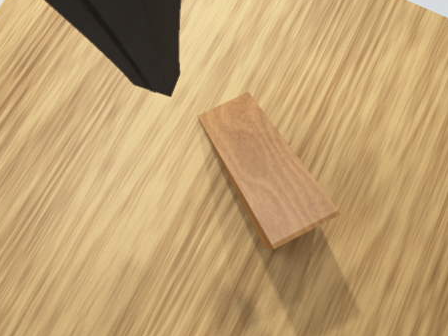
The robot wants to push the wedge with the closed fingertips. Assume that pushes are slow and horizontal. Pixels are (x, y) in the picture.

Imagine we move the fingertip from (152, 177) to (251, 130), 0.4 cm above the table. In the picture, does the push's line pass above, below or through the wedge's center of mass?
Above it

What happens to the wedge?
It slides, and turns clockwise by about 35° (seen from above).
